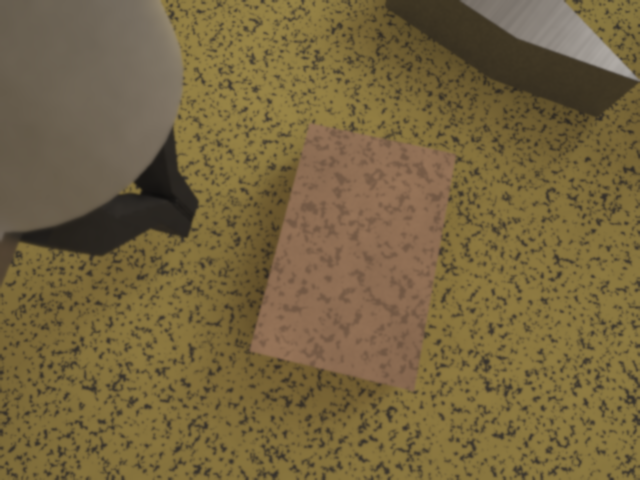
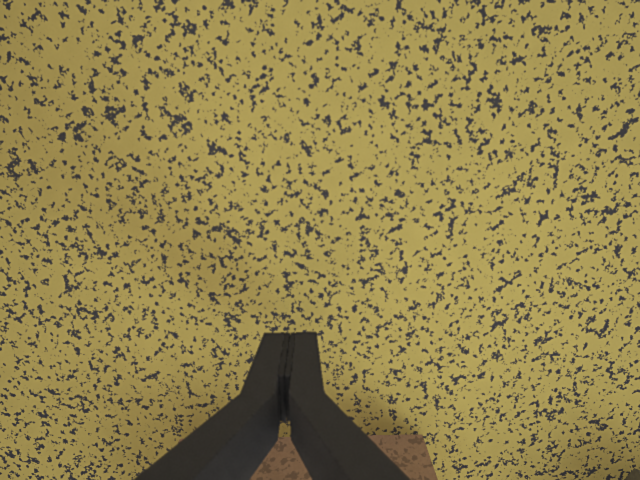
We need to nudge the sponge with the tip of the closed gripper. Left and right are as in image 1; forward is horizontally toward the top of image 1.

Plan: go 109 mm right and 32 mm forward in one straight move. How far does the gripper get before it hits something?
About 46 mm
